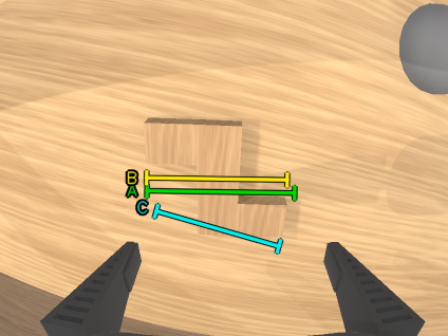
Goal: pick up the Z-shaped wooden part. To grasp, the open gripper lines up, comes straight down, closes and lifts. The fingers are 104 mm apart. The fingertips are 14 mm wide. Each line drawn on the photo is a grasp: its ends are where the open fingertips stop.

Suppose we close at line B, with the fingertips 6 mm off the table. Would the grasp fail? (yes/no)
no
